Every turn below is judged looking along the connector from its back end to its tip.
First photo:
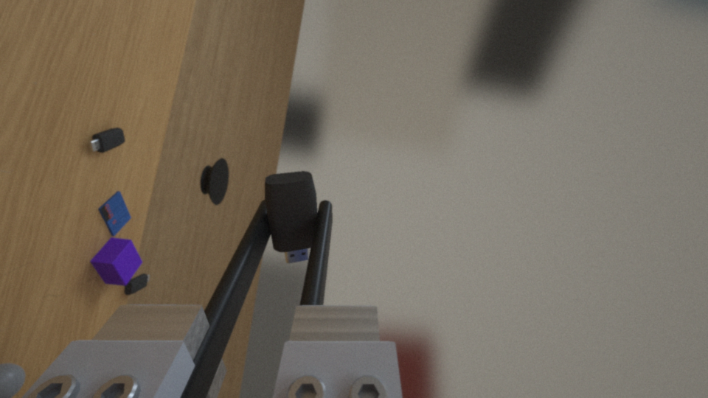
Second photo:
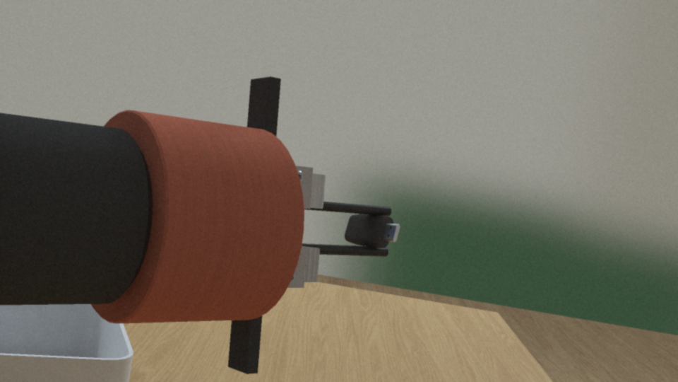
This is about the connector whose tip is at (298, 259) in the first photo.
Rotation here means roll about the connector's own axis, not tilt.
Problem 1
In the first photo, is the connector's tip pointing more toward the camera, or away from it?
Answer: Away

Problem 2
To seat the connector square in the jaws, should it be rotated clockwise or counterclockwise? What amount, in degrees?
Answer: Clockwise, 15.5°

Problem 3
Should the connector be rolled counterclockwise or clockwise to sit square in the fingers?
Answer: Clockwise
